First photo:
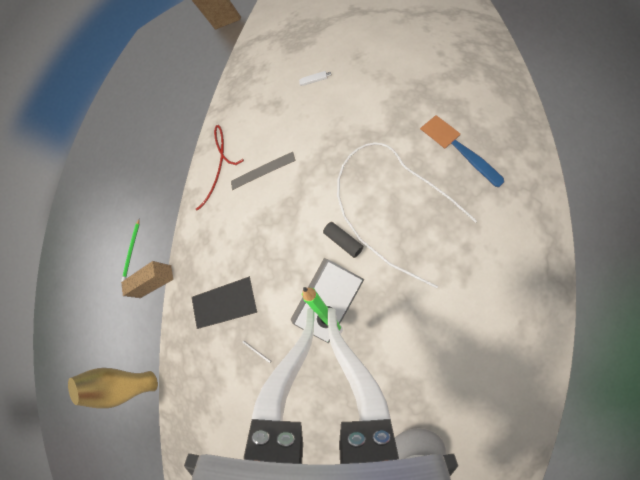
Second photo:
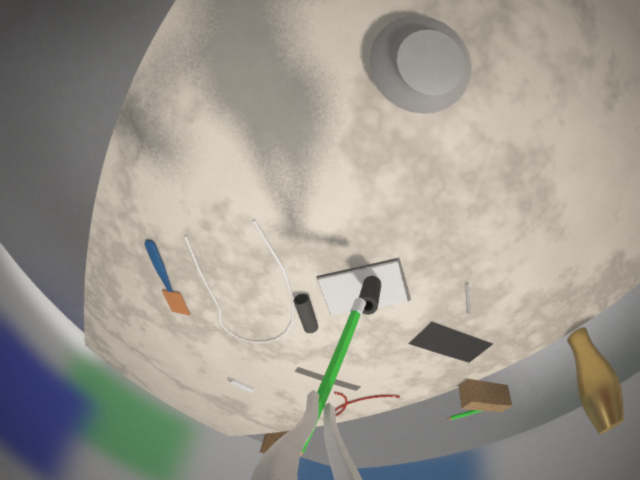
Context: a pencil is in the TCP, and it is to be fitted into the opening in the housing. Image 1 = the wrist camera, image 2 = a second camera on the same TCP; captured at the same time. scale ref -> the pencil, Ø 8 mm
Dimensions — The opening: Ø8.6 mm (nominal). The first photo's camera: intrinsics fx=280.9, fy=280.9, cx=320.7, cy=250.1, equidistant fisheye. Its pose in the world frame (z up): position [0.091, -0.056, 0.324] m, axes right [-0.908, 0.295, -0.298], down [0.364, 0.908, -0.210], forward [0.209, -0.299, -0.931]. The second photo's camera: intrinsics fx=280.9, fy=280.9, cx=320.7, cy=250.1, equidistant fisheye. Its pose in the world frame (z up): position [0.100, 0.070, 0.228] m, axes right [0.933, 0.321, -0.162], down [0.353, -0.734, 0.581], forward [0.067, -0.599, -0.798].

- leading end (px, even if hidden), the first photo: (338, 329)
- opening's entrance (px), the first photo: (325, 319)
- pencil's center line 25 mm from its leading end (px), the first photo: (333, 324)
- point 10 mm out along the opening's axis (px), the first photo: (325, 321)
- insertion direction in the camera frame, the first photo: [0.06, 0.08, 1.00]
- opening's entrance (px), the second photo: (367, 305)
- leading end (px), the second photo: (360, 300)
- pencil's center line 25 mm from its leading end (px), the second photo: (349, 330)
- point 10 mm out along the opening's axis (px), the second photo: (365, 313)
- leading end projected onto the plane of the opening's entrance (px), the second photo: (363, 291)
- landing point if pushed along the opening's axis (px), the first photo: (338, 326)
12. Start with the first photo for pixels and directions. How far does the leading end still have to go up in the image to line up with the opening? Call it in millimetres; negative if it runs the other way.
+6.5
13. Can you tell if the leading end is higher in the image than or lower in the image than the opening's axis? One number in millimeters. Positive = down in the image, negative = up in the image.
+6.5
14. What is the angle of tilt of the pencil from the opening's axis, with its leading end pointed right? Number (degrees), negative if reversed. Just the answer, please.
+8
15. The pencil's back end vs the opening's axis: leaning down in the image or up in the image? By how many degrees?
21 degrees up
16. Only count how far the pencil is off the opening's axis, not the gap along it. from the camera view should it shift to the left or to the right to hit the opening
to the left
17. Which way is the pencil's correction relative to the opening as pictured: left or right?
Left
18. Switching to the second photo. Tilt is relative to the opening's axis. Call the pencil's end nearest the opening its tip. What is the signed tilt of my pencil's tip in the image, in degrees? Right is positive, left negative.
4°
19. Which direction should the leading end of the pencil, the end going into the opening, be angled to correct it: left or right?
left
